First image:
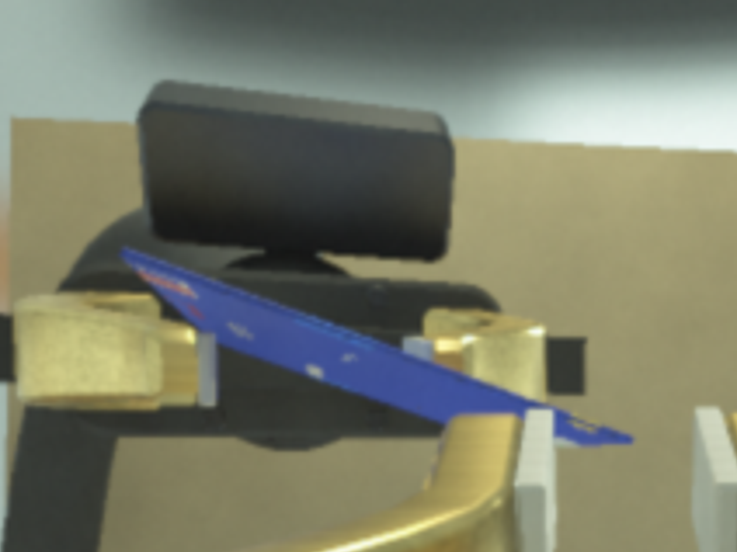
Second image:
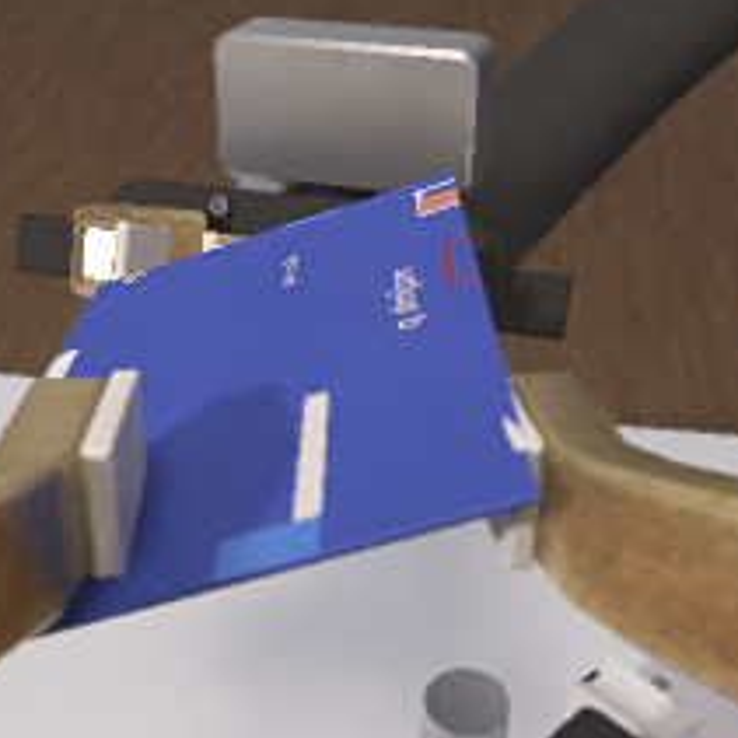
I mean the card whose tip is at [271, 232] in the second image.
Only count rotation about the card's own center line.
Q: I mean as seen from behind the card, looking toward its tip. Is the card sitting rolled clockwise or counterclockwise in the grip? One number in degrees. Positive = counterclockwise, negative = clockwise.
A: 19

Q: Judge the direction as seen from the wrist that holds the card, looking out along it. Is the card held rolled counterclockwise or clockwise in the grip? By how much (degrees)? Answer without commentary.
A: Counterclockwise, 19°

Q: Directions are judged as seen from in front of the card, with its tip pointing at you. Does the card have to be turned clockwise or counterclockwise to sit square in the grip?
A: Counterclockwise

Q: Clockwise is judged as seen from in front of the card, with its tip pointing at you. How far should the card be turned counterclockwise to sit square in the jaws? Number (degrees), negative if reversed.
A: 19
